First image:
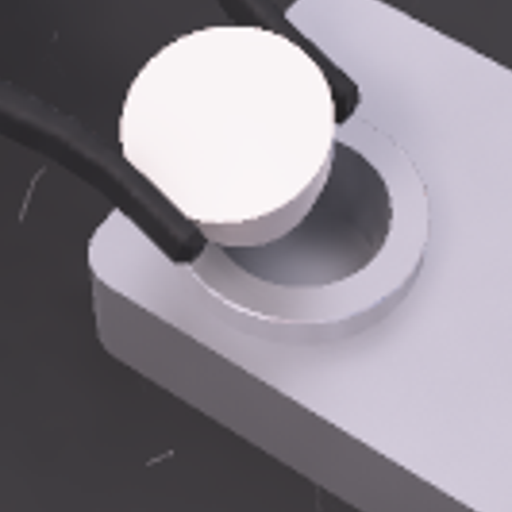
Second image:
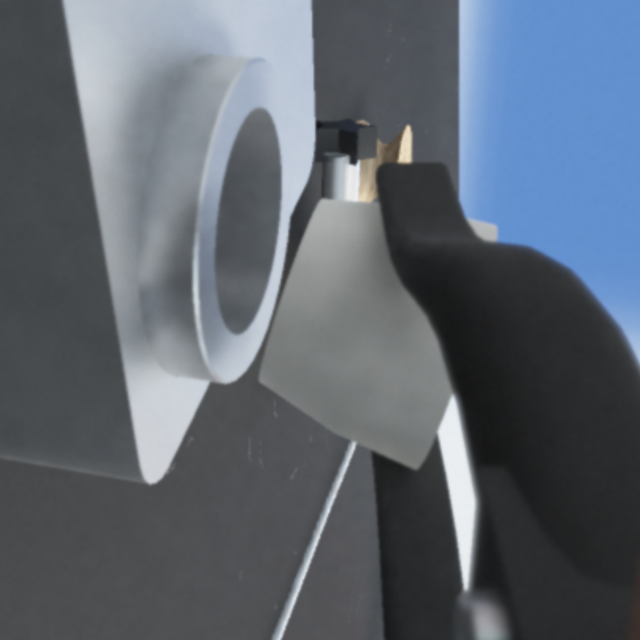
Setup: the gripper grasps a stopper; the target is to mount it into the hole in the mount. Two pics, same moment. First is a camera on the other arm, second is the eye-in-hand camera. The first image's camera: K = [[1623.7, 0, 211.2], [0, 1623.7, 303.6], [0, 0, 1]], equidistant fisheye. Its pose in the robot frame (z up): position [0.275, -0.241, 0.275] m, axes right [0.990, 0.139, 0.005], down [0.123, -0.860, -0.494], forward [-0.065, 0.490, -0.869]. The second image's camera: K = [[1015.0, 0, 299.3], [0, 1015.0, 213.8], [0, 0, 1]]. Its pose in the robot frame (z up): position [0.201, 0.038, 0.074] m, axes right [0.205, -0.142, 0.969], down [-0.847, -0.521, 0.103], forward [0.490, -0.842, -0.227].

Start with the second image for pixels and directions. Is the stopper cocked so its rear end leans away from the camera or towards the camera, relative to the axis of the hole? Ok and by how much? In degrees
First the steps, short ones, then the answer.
If it were straight, the stopper would be seen about 77° from end-on
It's seen about 86° from end-on
Its rear end leans 86 - 77 = 9° away from the camera, so its leading end points towards the camera
Final answer: away, 9°

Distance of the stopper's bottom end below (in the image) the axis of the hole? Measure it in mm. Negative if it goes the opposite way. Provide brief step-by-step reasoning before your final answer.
Leading end at (291, 289), hole at (251, 221)
Gap along the axis ≈ 8.1 mm
Pushed straight in, it lands at (235, 282)
Its miss has a component of 63.2 px down in the image
Scale that way ≈ 7.12 px/mm
Offset = 63.2 / 7.12 = 8.9 mm
Final answer: 8.9

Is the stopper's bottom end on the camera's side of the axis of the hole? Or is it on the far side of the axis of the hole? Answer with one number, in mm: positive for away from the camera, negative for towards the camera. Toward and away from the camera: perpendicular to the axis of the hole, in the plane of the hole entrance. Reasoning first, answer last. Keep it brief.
The second image: leading end at (291, 289), hole at (251, 221)
The first image: leading end at (244, 175), hole at (300, 208)
Let g be the gap along the axis, d the offset away from the second image's camera, and s the offset downward in the second image
s ≈ 8.9 mm
In the second image it looks 6.4 mm out along the axis: 0.96 g + 0.27 d - 0.01 s = 6.4
In the first image it looks 4.7 mm out along the axis: 0.55 g - 0.75 d - 0.36 s = 4.7
Solving: g = 8.1 mm, d = -4.6 mm
Final answer: -4.6

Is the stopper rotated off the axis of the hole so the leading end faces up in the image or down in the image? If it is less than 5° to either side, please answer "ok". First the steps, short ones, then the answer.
Leading end at (291, 289)
20 mm back along its center line: (431, 338)
If it were straight, that would be at (438, 308)
The difference has a component of 31.6 px down in the image
At about 7.52 px/mm, that's 31.6 / 7.52 = 4.2 mm
Its rear end leans asin(4.2 / 20) = 12° that way, so its leading end points up in the image
Final answer: up
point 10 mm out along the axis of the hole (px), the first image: (303, 176)
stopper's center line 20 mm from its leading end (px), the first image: (229, 129)
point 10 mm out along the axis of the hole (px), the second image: (319, 228)
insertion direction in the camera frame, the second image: [-0.97, -0.10, 0.23]
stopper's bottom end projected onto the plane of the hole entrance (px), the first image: (243, 201)

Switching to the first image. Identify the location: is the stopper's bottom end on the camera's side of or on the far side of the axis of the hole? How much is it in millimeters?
far side, 0.7 mm

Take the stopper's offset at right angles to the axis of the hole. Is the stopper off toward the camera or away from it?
away
